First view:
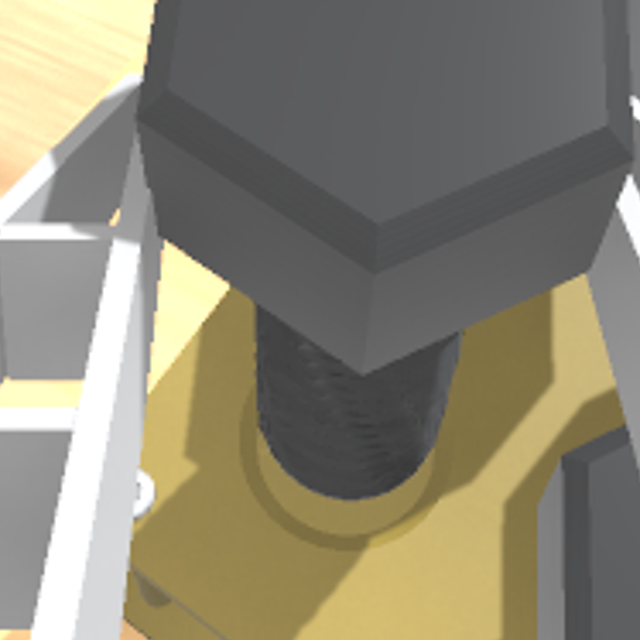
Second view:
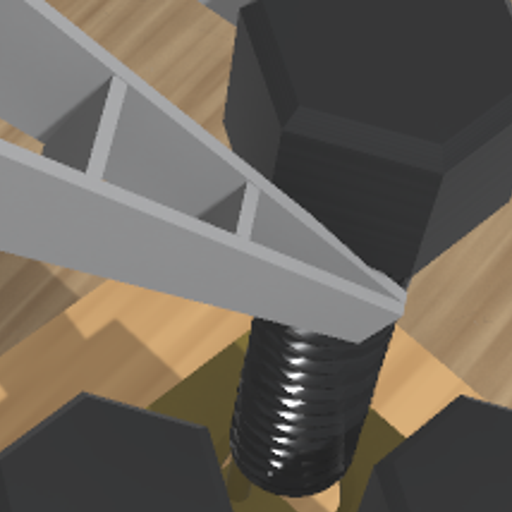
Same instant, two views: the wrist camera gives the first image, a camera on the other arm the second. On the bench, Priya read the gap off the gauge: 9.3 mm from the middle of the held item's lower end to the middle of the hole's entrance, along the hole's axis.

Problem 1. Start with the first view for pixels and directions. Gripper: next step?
It's lined up and straight, so push it straight in.
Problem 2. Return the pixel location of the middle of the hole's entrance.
[346, 437]
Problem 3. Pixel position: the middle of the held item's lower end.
[348, 410]
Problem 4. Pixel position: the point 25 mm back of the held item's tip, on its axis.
[357, 324]
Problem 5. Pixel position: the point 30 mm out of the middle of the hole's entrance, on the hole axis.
[355, 340]
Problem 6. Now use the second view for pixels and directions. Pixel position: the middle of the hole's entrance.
[281, 478]
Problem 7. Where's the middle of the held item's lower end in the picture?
[290, 446]
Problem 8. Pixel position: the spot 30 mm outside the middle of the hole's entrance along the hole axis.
[311, 367]
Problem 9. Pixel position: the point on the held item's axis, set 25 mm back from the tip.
[315, 349]
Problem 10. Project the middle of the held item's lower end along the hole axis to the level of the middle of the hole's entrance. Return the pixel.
[281, 478]
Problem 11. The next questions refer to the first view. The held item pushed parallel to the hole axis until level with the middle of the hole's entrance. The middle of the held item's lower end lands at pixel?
[346, 437]
